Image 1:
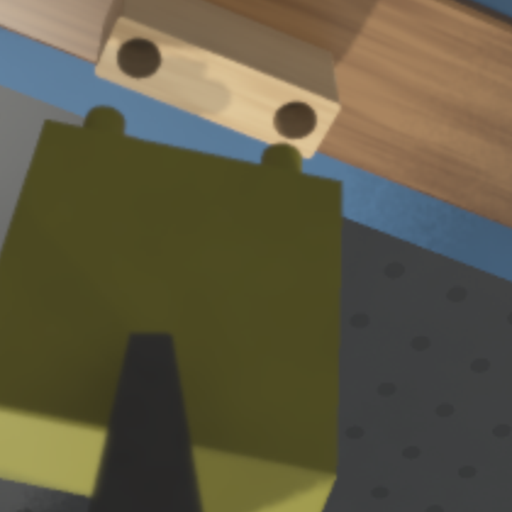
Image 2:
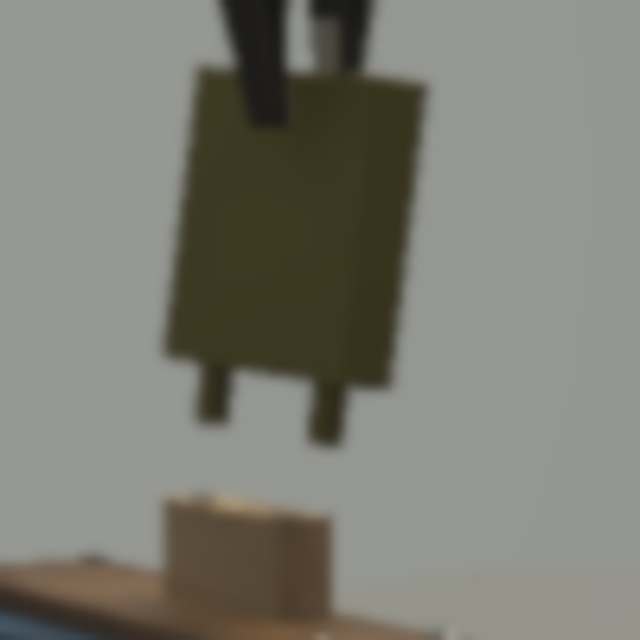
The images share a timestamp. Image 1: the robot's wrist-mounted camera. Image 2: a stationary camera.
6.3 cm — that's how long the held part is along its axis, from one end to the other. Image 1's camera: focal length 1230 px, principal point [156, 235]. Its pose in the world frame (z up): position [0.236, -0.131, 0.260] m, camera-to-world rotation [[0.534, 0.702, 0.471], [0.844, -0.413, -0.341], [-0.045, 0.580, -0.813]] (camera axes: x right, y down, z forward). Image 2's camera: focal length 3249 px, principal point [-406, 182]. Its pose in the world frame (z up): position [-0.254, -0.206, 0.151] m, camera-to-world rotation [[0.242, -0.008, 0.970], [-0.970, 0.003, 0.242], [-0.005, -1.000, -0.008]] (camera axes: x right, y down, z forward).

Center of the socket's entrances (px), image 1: [218, 90]
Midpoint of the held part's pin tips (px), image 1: [194, 138]
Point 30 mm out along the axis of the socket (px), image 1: [217, 196]
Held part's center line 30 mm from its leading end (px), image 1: [170, 274]
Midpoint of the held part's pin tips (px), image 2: [266, 435]
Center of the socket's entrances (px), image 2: [244, 506]
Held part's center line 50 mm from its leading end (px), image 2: [301, 146]
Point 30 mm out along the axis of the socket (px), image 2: [243, 332]
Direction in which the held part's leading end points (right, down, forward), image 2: [-0.12, 0.99, 0.00]
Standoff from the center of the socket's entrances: 12 mm
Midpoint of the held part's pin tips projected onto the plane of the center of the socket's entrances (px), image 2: [266, 507]
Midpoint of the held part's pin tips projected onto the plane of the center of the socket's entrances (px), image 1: [195, 97]
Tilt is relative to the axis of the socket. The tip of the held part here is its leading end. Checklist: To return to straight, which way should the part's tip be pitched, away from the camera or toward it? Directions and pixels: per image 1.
The tip should be pitched 5° away from the camera.
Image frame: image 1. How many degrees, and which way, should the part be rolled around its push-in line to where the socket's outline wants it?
13° clockwise.
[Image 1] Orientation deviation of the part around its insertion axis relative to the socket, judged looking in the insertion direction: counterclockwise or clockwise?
counterclockwise
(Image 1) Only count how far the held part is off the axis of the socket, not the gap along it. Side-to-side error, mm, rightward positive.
-3 mm
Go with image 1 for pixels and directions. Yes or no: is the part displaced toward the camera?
No
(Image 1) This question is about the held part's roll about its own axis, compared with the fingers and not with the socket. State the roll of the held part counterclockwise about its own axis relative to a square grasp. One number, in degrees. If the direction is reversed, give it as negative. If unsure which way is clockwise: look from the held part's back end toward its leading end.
-9
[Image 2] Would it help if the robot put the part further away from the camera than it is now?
Yes
